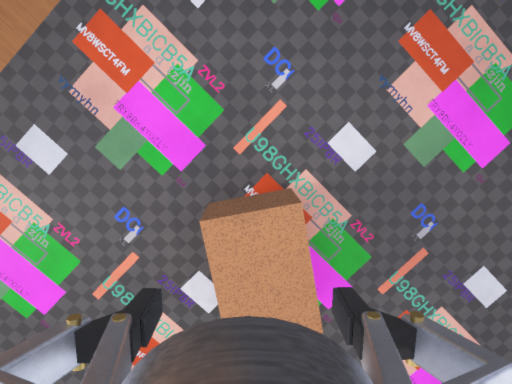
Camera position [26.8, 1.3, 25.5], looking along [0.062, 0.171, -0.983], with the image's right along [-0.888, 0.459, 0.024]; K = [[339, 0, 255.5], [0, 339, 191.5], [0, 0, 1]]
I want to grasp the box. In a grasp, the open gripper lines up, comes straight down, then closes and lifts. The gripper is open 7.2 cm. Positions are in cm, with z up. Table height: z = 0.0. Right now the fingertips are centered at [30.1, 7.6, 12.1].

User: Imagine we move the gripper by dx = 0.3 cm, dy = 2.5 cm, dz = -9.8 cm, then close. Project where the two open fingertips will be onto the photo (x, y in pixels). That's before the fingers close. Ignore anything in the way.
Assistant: [210, 262] and [309, 262]

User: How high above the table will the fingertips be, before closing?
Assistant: 2.3 cm

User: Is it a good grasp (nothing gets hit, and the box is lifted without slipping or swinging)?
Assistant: Yes.
